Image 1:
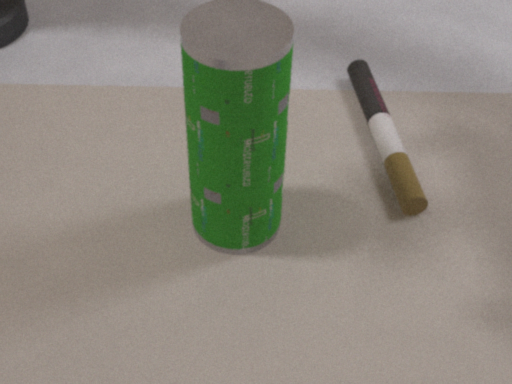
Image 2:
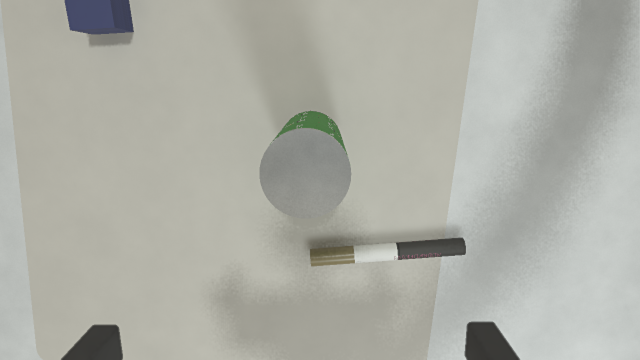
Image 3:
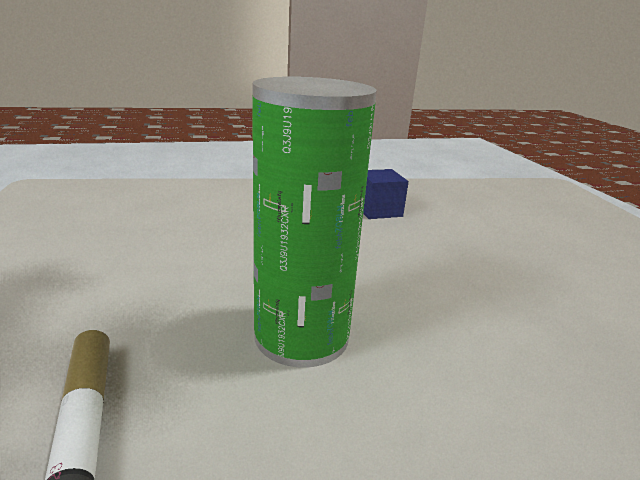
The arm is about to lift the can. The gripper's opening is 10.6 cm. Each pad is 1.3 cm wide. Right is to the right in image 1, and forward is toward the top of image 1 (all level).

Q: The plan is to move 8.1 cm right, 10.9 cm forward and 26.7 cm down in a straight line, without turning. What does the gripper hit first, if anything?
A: The marker
